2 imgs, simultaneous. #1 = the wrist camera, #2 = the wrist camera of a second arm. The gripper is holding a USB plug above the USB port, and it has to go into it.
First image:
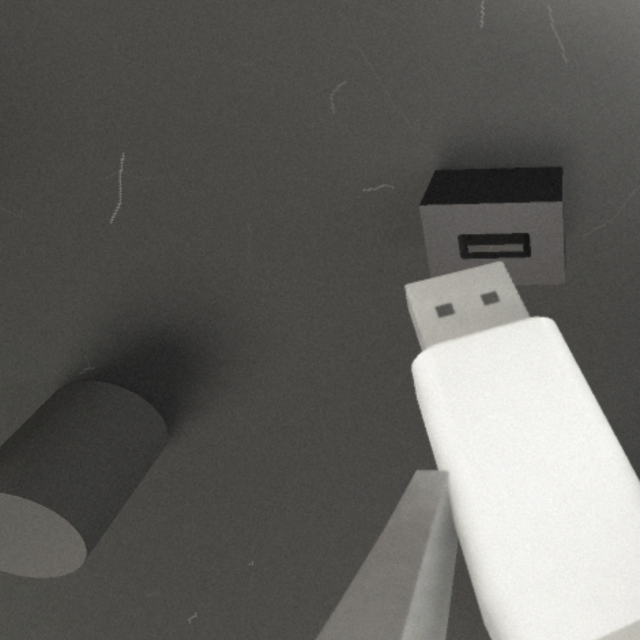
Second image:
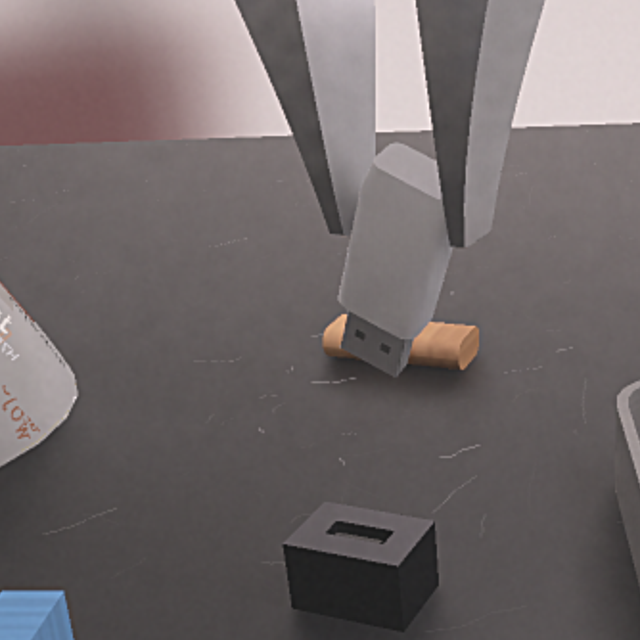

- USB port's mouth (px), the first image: [494, 246]
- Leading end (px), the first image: [455, 284]
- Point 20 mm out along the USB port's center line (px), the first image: [480, 314]
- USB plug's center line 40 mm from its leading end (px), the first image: [593, 620]
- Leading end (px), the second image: [373, 356]
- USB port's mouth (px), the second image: [359, 532]
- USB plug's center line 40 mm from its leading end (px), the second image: [416, 182]
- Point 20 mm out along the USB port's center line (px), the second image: [349, 438]
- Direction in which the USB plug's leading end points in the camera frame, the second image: [-0.27, 0.63, 0.73]
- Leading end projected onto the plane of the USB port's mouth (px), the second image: [386, 499]
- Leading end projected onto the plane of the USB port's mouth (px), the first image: [484, 179]

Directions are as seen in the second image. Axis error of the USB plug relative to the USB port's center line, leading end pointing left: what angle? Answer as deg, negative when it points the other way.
+13

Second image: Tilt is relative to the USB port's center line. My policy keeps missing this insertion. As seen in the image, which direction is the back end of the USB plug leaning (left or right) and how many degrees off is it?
Right, 13 degrees

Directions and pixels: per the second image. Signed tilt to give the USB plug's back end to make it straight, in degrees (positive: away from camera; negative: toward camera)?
+23°

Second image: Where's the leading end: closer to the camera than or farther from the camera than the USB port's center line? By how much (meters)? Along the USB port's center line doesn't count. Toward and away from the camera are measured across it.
Farther, 0.011 m

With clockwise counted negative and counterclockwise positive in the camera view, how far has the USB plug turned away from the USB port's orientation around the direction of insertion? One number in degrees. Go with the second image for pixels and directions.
-2°

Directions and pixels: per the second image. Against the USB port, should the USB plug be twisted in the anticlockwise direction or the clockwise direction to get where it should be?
anticlockwise

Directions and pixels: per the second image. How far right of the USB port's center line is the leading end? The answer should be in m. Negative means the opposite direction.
+0.006

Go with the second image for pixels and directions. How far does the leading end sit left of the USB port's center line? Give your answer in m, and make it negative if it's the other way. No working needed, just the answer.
-0.006

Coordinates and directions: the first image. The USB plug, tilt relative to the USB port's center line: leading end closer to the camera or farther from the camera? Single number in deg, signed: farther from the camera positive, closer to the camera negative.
-6

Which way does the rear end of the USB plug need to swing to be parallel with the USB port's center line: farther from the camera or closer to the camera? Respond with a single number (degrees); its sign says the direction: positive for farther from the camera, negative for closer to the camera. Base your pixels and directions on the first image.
-6
